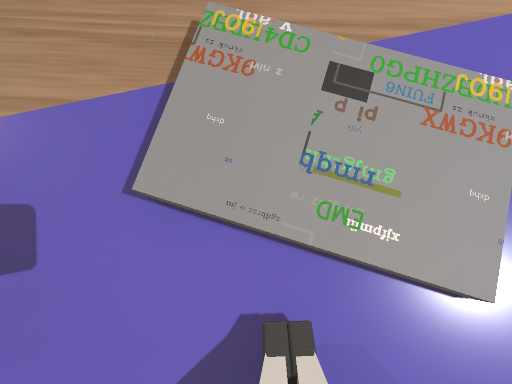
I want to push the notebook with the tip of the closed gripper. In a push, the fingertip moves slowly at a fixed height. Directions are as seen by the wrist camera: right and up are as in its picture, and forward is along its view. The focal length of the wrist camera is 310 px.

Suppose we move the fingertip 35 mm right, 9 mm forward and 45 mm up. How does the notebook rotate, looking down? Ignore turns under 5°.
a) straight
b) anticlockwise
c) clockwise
b
